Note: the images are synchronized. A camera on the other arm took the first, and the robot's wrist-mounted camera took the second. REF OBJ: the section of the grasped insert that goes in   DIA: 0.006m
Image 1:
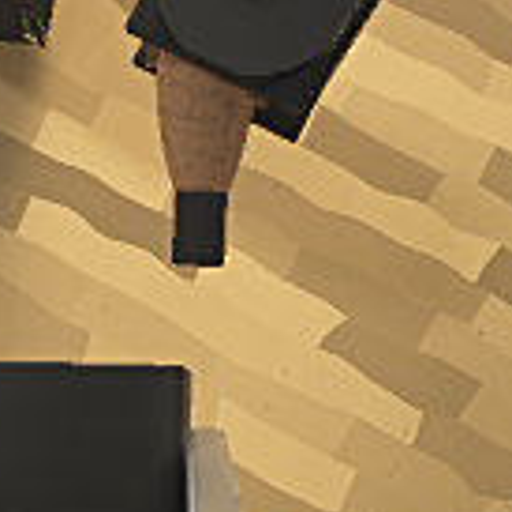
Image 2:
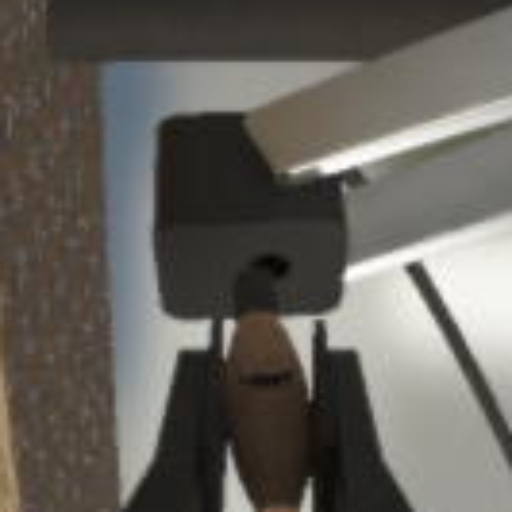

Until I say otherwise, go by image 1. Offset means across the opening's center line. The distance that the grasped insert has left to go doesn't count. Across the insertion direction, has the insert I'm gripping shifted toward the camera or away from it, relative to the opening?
It has shifted away from the camera.
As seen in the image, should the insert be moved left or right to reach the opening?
Left
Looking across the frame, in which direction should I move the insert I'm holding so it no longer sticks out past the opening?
To the left.
